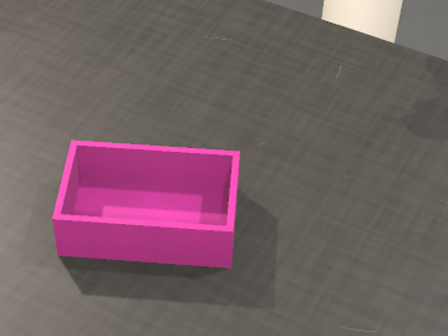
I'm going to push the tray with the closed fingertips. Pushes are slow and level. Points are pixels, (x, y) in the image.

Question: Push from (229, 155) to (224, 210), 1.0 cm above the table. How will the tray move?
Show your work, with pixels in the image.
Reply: In the image, it goes mostly down.
The center of mass is at (149, 207).
The push's line passes right of the center of mass.
Pushing down, right of the center of mass, turns it clockwise.
Answer: It slides, and turns clockwise by about 25° (seen from above).
